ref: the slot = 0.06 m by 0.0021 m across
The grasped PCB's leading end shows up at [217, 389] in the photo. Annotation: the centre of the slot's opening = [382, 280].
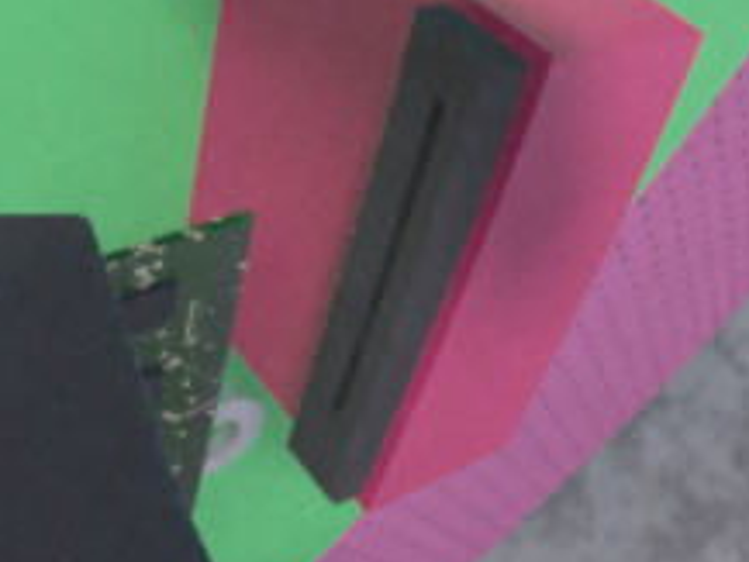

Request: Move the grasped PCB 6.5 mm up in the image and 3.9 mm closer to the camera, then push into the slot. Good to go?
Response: Yes. It's already straight, so go ahead.
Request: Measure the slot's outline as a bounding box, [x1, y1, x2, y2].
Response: [329, 97, 445, 422]
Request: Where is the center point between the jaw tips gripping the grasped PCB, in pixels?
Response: [31, 436]
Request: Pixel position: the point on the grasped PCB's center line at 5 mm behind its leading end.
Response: [184, 402]
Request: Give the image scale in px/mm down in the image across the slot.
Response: 7.2
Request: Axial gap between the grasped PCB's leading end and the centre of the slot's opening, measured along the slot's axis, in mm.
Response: 28.4 mm
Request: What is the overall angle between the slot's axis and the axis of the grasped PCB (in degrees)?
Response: 2
